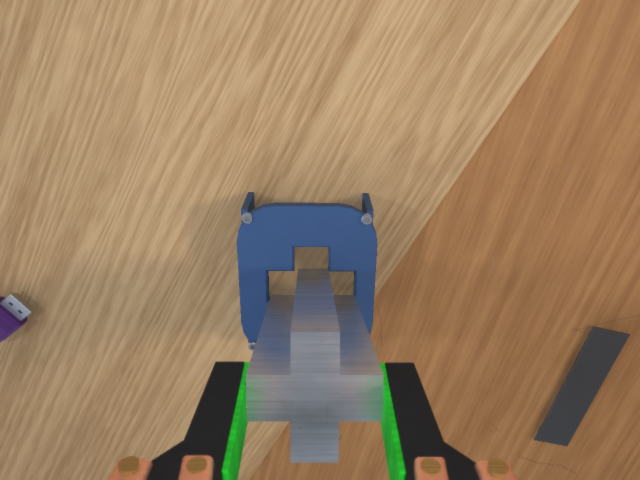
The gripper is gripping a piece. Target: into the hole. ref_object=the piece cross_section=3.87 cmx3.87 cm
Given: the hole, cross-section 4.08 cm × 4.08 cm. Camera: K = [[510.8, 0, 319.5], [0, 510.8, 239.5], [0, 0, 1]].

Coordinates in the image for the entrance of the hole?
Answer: [311, 287]

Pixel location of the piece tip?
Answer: [312, 309]

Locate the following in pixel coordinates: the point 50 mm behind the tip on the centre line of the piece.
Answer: [313, 345]

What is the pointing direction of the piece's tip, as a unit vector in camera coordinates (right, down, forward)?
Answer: [-0.02, -0.13, 0.99]

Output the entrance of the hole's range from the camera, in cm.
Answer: 24.2 cm

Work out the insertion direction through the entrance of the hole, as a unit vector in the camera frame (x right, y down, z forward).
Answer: [0.00, -0.39, 0.92]

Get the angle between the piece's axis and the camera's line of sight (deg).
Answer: 15°

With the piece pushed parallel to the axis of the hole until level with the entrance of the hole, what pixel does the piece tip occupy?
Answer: [313, 301]

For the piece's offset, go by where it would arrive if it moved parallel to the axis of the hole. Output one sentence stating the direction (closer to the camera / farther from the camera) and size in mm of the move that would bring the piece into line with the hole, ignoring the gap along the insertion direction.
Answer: Move it 7 mm closer to the camera.

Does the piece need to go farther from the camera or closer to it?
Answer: Closer to the camera, by 7 mm.

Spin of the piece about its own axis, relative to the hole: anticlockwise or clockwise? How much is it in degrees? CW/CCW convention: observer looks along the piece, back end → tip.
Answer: 0°

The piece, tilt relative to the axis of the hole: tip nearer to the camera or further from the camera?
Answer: Further

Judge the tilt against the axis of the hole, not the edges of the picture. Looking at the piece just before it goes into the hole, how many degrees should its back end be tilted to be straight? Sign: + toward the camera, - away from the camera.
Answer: -15°
